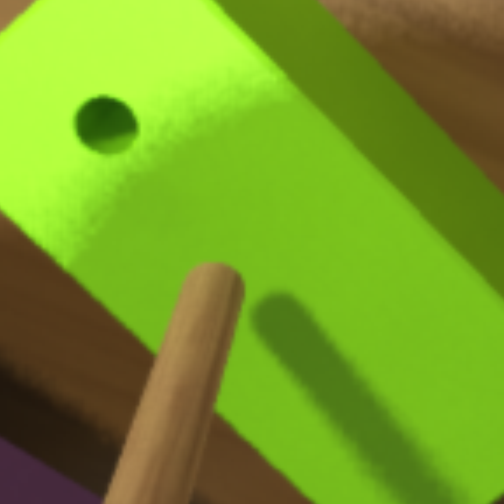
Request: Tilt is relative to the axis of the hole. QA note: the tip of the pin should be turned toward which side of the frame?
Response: Right
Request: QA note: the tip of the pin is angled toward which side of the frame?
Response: Left
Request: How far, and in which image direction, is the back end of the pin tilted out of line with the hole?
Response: 4° to the right
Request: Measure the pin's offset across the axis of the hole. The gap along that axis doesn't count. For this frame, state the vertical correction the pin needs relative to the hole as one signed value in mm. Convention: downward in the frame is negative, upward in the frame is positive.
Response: +12.0 mm
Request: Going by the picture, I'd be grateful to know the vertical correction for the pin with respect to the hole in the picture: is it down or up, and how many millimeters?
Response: Up, 12.0 mm
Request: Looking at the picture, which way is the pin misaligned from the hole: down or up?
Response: Down
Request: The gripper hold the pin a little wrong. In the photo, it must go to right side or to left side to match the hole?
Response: Left side
